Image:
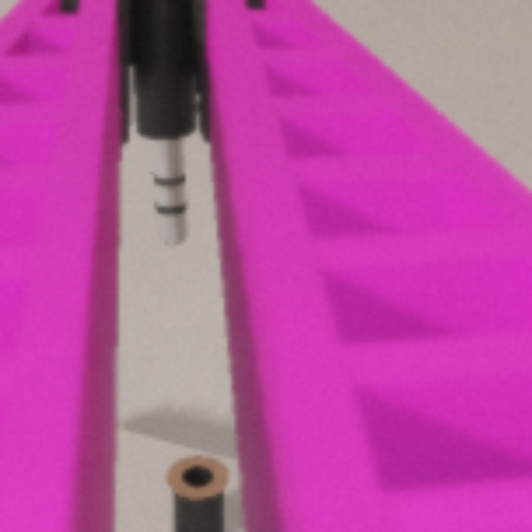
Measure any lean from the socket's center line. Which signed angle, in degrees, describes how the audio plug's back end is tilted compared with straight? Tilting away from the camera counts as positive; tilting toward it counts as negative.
+2°
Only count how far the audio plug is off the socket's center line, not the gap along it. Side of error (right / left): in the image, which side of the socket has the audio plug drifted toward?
Left
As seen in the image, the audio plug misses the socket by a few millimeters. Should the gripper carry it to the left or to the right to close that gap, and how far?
To the right, 2.4 mm
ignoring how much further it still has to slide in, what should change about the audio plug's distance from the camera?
make it closer
